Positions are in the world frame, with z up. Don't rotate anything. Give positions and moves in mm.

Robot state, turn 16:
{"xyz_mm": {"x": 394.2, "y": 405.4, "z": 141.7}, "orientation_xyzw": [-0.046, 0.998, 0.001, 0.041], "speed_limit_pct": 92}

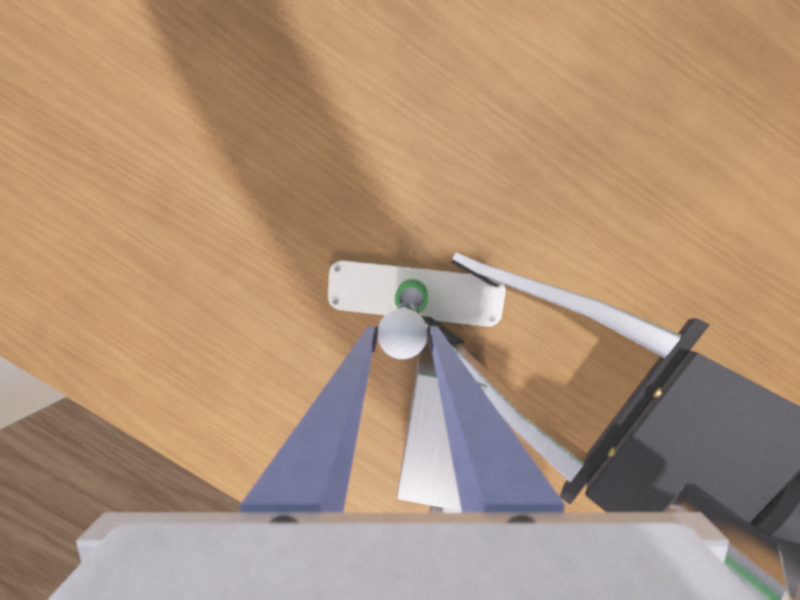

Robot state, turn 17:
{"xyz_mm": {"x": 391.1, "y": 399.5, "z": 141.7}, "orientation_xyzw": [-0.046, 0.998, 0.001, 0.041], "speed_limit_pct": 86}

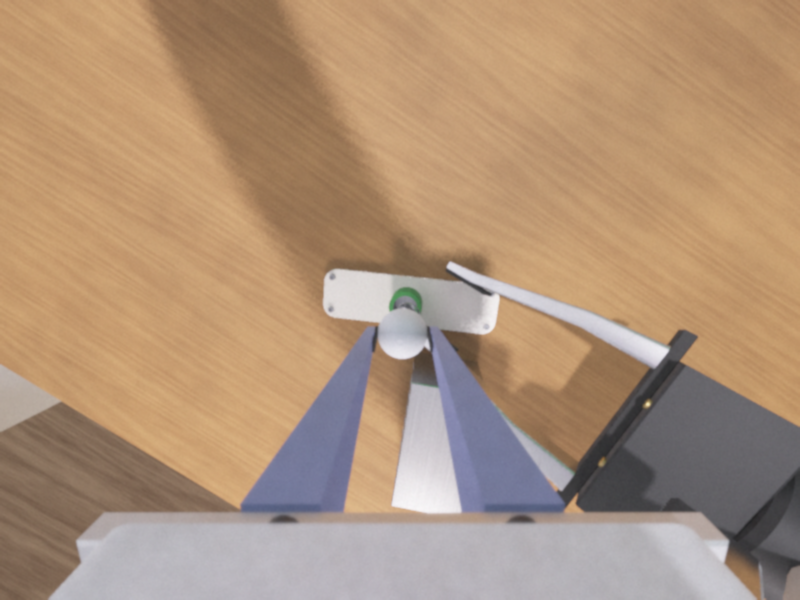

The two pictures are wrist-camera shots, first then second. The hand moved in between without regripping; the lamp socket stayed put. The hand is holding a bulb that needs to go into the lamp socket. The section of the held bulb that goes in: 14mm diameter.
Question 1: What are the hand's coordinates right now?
{"x": 391.1, "y": 399.5, "z": 141.7}
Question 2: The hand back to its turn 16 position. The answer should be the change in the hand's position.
{"x": 3.1, "y": 5.9, "z": 0.0}
